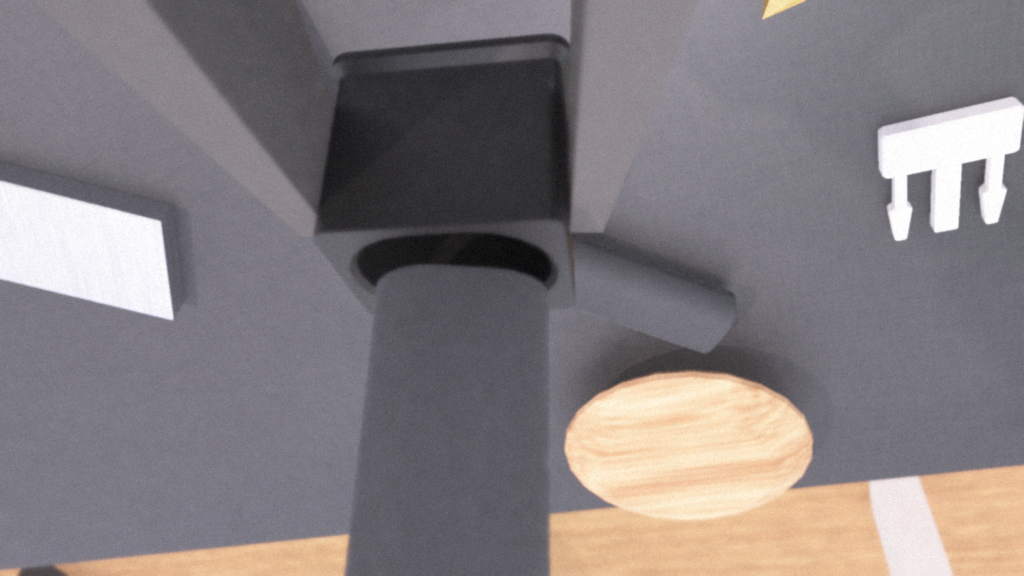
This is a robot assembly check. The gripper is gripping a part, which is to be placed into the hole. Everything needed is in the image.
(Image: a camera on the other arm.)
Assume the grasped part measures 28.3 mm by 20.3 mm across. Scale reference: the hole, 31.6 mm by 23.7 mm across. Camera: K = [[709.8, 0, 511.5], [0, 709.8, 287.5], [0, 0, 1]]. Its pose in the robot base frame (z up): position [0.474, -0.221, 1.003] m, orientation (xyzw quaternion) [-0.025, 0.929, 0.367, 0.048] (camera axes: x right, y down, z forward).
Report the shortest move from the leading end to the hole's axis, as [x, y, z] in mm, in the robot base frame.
[1.3, -3.4, 1.4]
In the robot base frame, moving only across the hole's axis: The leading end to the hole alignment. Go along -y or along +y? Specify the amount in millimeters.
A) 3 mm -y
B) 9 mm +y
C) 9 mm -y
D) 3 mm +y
A
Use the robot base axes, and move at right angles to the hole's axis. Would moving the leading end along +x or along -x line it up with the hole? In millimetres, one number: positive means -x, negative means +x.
-1
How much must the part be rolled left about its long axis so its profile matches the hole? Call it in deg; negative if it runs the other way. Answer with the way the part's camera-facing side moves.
13.7
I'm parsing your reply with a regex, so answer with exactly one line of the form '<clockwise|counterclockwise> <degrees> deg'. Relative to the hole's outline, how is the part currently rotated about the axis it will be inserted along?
clockwise 13.7 deg
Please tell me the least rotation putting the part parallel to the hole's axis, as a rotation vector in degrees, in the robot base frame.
[1, 0, 0]
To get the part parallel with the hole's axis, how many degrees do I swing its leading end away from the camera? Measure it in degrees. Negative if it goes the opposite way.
0.7
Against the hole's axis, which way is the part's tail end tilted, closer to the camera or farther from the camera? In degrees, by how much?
farther, 0.7 degrees
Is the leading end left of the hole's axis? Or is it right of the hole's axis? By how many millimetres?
right, 2 mm
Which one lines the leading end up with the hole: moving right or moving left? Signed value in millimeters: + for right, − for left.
-2
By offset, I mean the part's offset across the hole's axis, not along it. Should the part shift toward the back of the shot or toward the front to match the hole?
Toward the front
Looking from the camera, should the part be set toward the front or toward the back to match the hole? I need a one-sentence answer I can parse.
It should be set toward the front.
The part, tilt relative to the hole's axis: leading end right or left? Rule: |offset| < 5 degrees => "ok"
ok
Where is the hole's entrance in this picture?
(454, 274)
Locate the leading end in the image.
(463, 295)
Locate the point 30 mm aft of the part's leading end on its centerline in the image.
(453, 481)
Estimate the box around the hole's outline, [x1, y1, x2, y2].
[356, 235, 552, 306]
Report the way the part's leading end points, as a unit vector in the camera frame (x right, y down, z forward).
[0.02, -0.90, 0.44]
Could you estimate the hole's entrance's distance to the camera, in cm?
11.5 cm
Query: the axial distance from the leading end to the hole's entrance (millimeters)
2 mm
